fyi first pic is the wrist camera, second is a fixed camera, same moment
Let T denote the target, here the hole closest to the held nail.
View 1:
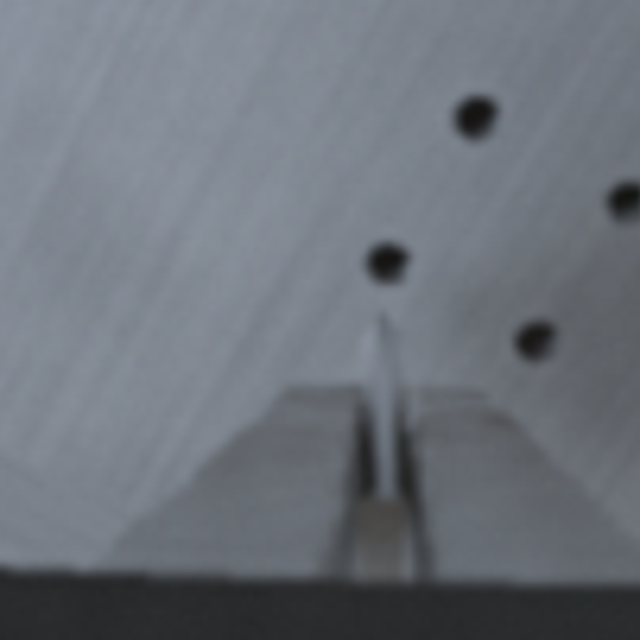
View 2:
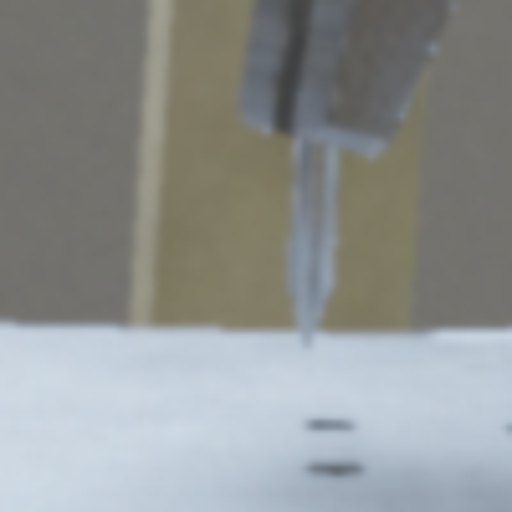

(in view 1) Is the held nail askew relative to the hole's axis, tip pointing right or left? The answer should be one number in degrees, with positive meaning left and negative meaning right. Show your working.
Tip at (383, 316)
30 mm back along its center line: (385, 454)
If it were straight, that would be at (380, 448)
The difference has a component of 5.2 px right
At about 10.53 px/mm, that's 5.2 / 10.53 = 0.5 mm
Its tail end leans asin(0.5 / 30) = 1° that way, so its tip points left
Answer: 1
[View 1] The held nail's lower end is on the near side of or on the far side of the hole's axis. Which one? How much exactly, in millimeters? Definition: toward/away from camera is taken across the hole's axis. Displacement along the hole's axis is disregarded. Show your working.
View 1: tip at (383, 316), hole at (388, 264)
View 2: tip at (306, 347), hole at (330, 425)
Let g be the gap along the axis, d the offset away from view 1's camera, and s the offset to the right in view 1
s ≈ -0.4 mm
In view 1 it looks 5.9 mm out along the axis: 0.38 g + 0.92 d = 5.9
In view 2 it looks 7.7 mm out along the axis: 0.98 g - 0.1 d - 0.17 s = 7.7
Solving: g = 8.1 mm, d = 3.1 mm
Answer: far side, 3.1 mm
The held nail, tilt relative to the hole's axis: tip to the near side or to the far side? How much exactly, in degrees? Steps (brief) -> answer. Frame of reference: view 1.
If it were straight, the held nail would be seen about 25° from end-on
It's seen about 26° from end-on
Its tail end leans 26 - 25 = 1° to the far side, so its tip points to the near side
Answer: near side, 1°
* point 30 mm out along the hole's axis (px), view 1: (385, 381)
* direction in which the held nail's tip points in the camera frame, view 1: [0.00, -0.42, 0.91]
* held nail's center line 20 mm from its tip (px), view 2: (317, 150)
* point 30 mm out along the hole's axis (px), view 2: (349, 131)
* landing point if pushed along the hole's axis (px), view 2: (301, 426)
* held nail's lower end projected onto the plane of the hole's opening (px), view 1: (384, 287)
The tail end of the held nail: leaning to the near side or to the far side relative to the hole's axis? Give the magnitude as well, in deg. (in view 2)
near side, 1°
